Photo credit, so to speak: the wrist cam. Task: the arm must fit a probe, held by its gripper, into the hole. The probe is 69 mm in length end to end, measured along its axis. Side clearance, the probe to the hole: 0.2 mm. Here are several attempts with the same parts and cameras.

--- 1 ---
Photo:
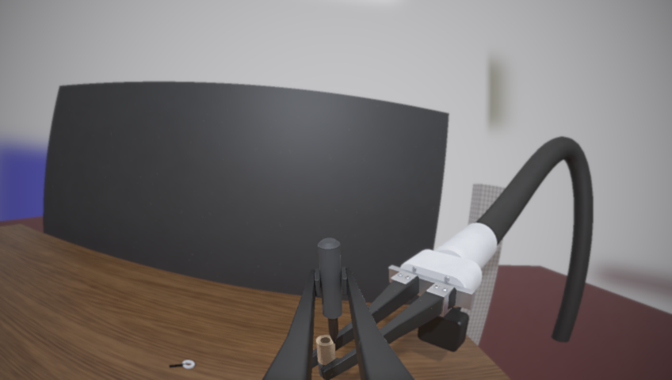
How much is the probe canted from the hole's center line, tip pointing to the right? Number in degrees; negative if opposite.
0
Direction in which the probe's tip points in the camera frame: [0.04, 0.97, 0.23]
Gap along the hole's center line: 0.7 mm

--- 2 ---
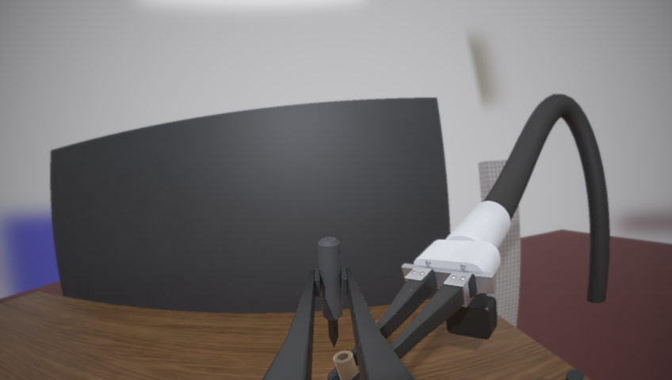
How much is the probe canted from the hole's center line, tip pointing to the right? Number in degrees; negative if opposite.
-11
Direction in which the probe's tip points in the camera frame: [0.04, 0.99, 0.15]
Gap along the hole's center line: 4.0 mm

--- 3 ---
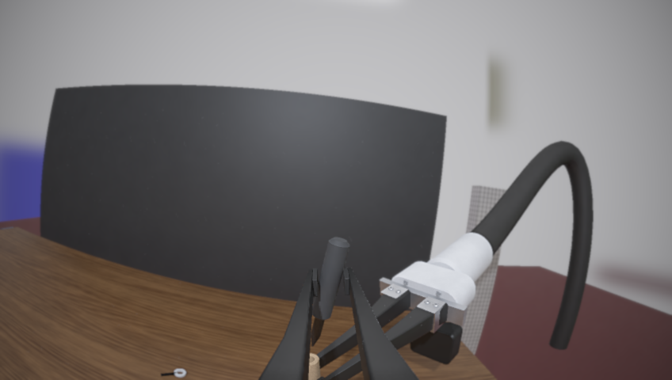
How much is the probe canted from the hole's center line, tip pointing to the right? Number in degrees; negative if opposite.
-16
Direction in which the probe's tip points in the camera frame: [-0.23, 0.97, 0.12]
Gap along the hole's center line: 10.7 mm
